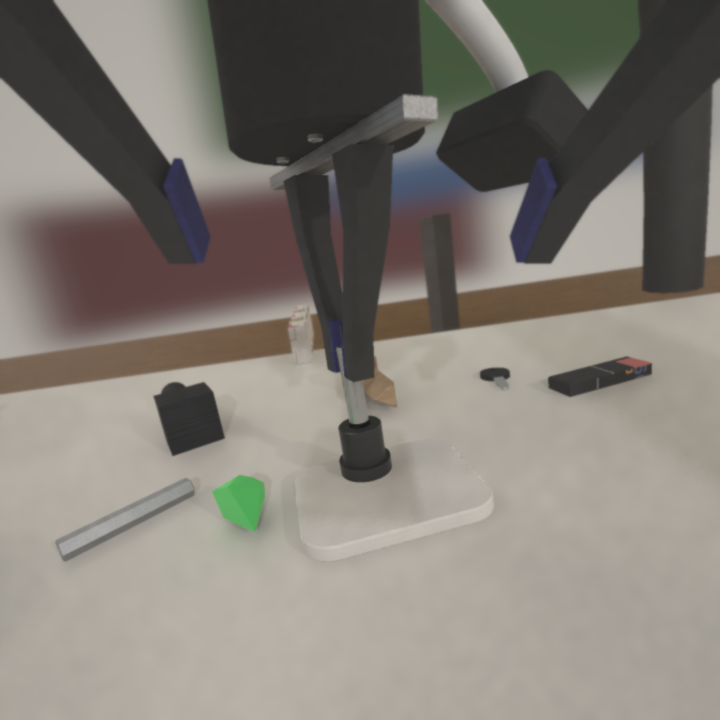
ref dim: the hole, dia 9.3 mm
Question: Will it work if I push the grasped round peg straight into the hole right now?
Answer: Yes. It's lined up and straight, so guide it straight in.

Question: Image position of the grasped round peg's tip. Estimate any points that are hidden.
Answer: (358, 420)

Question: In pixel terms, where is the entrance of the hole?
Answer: (359, 423)

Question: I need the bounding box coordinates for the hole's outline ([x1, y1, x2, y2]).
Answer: [348, 419, 370, 428]

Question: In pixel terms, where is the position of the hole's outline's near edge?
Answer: (360, 428)

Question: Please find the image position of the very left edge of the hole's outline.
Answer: (348, 425)

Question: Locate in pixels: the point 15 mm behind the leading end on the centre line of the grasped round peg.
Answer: (353, 386)

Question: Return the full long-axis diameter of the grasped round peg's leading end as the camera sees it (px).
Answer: 20 px

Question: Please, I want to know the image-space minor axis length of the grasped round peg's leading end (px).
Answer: 7 px

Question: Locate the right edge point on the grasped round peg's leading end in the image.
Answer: (368, 418)

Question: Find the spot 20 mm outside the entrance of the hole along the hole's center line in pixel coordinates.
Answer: (352, 379)

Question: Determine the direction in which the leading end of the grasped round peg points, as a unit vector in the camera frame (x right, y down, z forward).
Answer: [0.16, 0.96, 0.24]

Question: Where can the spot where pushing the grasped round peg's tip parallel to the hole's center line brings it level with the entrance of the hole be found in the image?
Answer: (359, 423)
